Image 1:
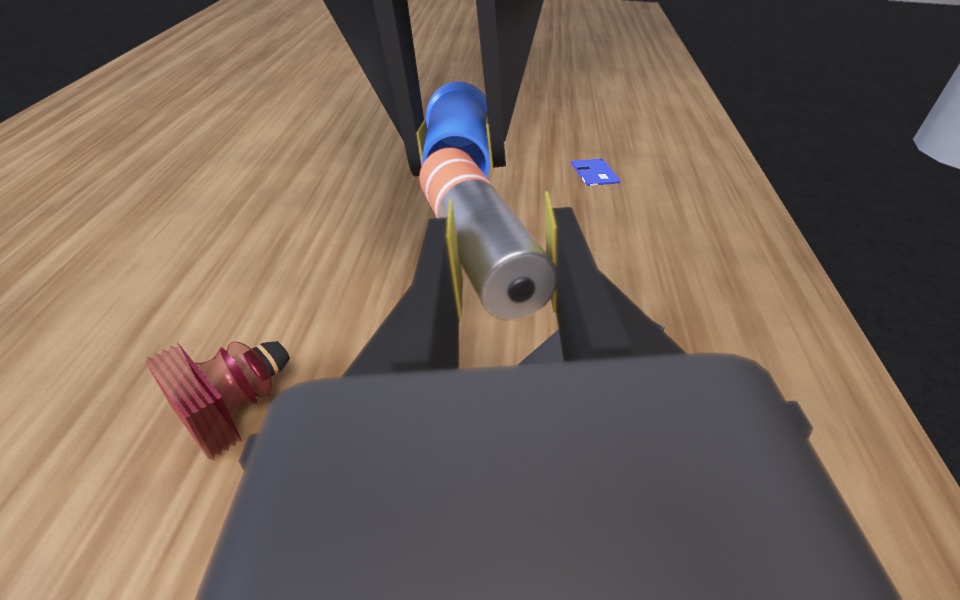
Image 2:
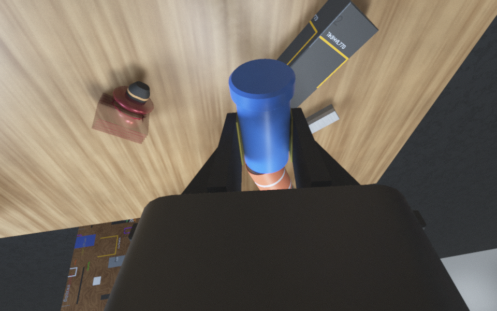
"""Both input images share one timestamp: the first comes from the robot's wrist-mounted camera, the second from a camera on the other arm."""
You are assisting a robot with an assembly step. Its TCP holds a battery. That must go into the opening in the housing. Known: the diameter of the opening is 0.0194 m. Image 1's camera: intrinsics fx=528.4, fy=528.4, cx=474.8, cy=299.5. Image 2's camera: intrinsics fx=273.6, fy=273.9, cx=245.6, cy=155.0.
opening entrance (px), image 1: [456, 165]
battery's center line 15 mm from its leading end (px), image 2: [270, 176]
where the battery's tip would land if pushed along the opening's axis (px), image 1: [448, 169]
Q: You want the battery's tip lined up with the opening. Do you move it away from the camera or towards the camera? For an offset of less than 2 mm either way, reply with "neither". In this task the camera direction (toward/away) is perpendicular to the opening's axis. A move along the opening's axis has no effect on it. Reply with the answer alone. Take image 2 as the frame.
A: neither
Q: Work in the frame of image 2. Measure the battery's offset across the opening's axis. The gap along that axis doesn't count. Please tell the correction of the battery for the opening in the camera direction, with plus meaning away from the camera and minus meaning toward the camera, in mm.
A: -1.2 mm
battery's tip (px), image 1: [447, 176]
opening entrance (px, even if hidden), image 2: [266, 155]
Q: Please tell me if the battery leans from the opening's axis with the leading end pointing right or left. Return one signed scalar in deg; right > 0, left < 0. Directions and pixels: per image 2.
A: -17
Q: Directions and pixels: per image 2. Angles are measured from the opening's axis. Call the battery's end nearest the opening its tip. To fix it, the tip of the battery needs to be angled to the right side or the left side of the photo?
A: It needs to be angled to the right side.
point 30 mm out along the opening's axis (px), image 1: [453, 212]
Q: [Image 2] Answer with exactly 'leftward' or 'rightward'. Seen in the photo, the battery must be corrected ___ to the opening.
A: rightward
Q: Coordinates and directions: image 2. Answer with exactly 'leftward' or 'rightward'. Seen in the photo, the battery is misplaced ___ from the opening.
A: leftward
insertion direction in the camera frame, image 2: [-0.10, -0.64, -0.76]
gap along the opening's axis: 4.7 mm
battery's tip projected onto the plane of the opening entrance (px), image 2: [261, 154]
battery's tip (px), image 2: [261, 160]
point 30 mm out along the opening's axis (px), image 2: [268, 189]
